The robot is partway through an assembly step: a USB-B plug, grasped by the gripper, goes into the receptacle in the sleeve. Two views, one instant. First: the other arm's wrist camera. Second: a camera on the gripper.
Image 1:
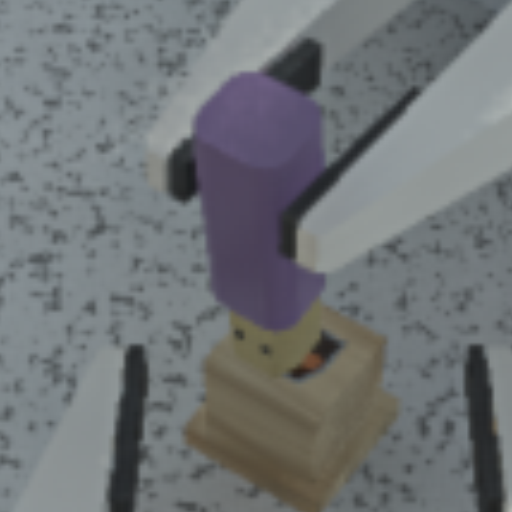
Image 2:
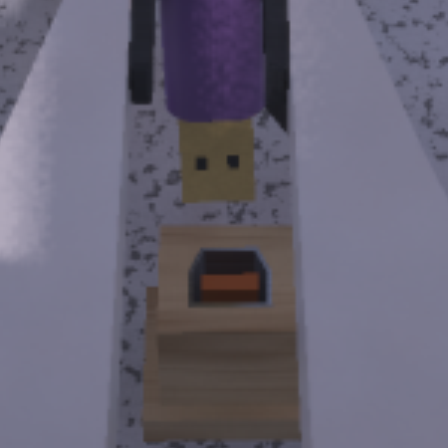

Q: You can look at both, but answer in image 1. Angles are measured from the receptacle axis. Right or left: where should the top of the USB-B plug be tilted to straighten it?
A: right
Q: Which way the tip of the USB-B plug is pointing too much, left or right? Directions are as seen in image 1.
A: It points too much to the right.
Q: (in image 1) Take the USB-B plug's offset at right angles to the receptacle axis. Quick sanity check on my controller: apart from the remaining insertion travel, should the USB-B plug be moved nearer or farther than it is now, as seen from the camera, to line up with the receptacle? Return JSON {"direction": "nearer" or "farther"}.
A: {"direction": "farther"}
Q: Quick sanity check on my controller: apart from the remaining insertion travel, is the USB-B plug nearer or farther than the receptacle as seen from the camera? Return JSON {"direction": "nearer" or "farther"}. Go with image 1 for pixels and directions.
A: {"direction": "nearer"}
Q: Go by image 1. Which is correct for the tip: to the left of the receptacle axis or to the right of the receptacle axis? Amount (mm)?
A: left, 2.7 mm
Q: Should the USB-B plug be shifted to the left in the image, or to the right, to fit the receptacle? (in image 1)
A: It should be shifted to the right.
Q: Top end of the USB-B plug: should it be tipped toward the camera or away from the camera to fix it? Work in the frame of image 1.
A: away
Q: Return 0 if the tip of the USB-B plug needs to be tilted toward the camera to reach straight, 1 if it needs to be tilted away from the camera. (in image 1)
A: 0
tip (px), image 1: [273, 345]
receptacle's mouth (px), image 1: [296, 348]
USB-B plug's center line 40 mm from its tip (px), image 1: [256, 119]
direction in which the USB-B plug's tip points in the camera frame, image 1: [0.02, 0.50, 0.87]
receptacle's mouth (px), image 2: [229, 277]
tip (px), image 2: [219, 182]
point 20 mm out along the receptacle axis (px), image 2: [228, 151]
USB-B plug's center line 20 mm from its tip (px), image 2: [212, 34]
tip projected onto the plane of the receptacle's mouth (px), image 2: [219, 232]
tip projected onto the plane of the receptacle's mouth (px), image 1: [271, 388]
